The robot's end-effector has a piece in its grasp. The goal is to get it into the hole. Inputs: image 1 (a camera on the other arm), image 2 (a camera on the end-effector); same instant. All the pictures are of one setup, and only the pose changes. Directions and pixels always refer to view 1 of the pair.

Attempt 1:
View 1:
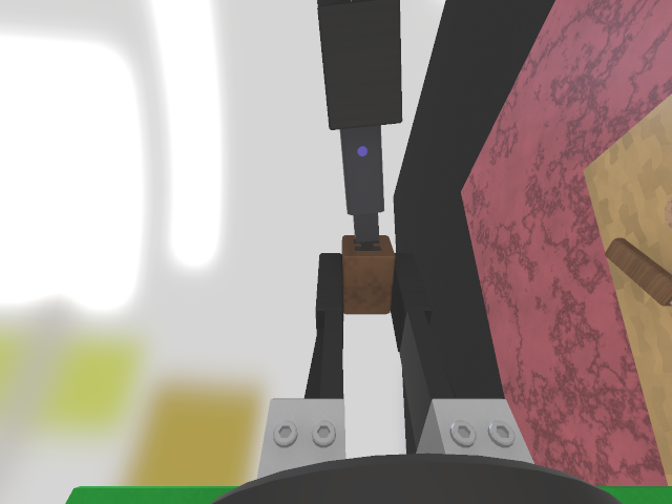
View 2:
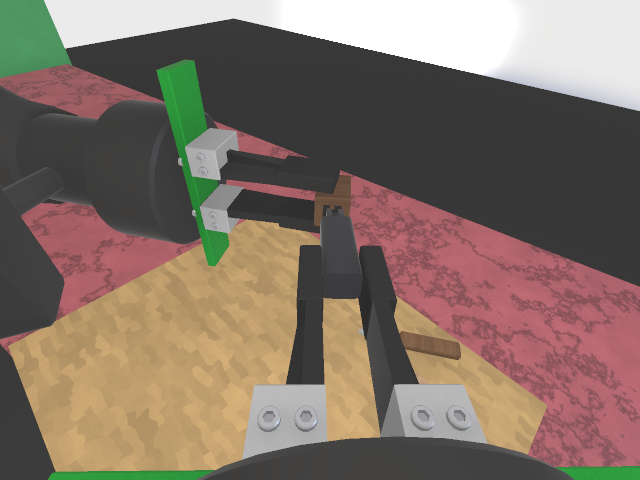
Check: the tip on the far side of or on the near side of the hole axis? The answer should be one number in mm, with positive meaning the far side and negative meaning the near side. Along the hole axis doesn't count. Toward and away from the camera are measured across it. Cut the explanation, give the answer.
1.4
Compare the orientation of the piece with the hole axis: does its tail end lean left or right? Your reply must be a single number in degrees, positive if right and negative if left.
-6
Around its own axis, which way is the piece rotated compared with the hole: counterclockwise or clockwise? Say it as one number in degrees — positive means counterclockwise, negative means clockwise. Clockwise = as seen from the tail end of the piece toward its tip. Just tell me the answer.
0
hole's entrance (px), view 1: [367, 245]

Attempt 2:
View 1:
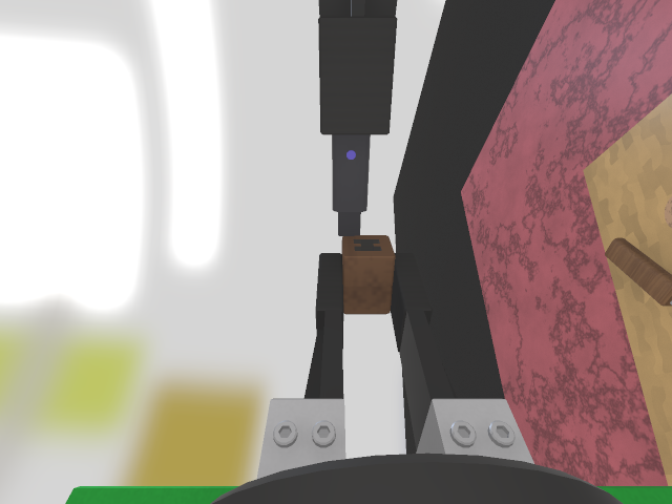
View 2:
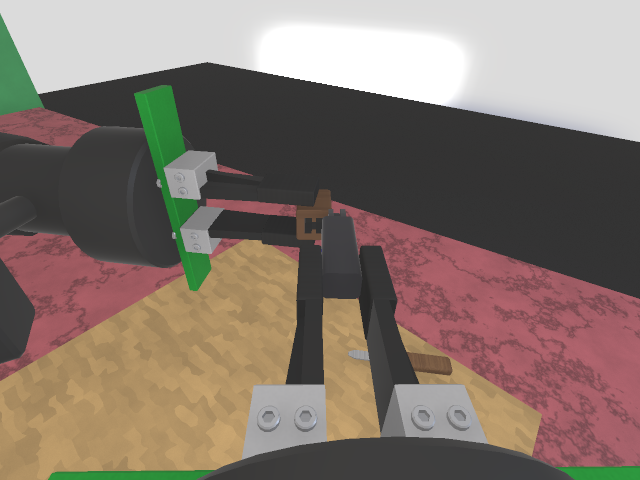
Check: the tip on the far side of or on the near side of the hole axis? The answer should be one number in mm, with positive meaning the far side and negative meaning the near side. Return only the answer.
11.3
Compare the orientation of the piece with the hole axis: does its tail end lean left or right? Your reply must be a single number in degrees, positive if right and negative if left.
0
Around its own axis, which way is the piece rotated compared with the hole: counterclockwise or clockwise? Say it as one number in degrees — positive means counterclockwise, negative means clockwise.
0
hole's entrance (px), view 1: [367, 245]

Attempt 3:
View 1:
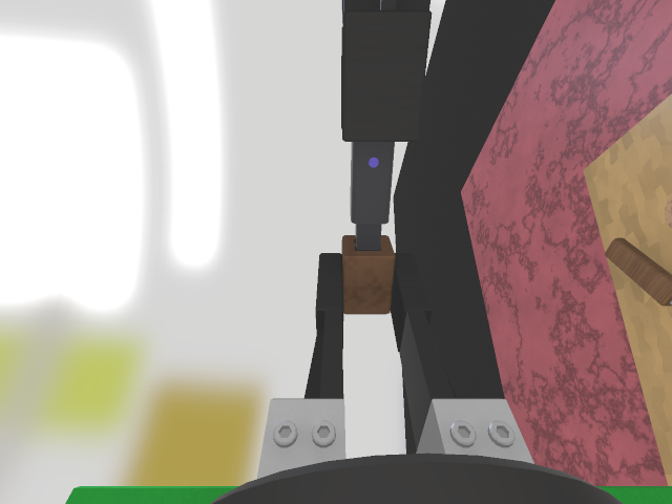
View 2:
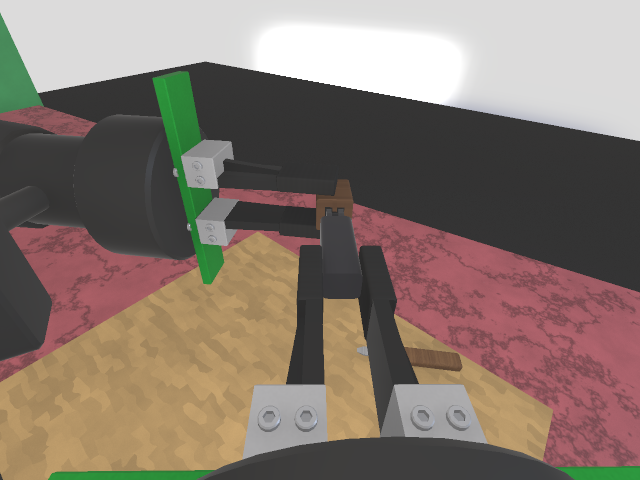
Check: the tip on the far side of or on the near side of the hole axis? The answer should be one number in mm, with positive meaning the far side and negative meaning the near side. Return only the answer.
0.0
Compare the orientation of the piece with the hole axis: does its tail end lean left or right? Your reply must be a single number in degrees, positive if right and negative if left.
0
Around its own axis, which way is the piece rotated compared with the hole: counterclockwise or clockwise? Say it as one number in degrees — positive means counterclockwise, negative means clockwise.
0
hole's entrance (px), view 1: [367, 245]
